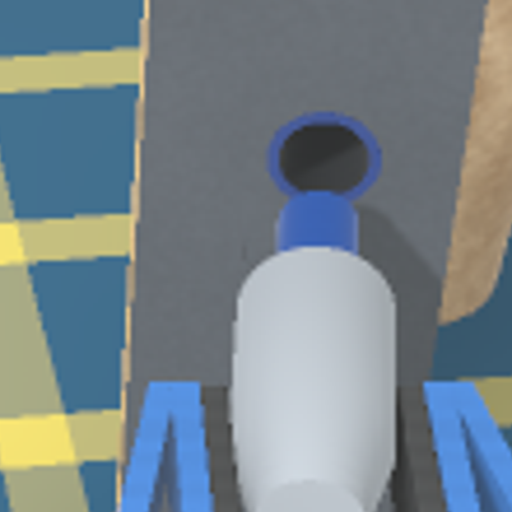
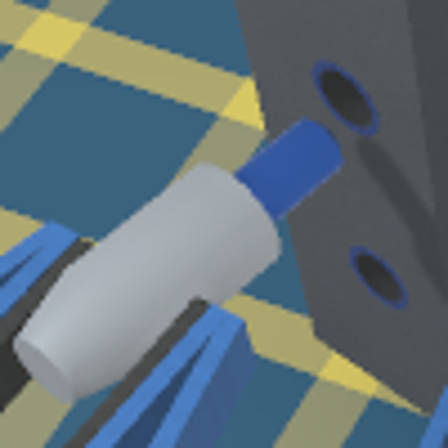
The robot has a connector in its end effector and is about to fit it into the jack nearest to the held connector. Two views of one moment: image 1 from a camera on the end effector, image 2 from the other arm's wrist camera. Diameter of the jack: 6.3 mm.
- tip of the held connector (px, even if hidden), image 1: (318, 217)
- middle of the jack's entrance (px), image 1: (324, 159)
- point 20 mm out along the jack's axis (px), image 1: (314, 340)
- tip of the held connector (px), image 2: (325, 139)
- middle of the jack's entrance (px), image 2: (345, 98)
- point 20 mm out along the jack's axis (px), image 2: (179, 238)
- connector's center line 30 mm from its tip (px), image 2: (67, 351)
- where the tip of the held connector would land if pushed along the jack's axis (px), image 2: (349, 119)
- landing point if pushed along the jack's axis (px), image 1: (319, 191)

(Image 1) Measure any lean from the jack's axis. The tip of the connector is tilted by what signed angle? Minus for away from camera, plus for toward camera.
-2.2°

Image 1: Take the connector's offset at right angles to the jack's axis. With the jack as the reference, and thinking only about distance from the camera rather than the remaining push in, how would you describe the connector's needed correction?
Closer to the camera

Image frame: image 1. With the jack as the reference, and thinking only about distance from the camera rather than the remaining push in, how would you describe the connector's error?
Further from the camera than the target

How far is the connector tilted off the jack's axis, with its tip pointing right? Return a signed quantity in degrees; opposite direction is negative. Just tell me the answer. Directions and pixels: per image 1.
-0.7

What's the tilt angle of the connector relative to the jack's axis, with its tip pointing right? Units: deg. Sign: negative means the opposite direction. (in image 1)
-0.7

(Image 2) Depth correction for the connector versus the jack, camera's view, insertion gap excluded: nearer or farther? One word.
nearer

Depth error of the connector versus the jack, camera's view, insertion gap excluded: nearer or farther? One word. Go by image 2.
farther
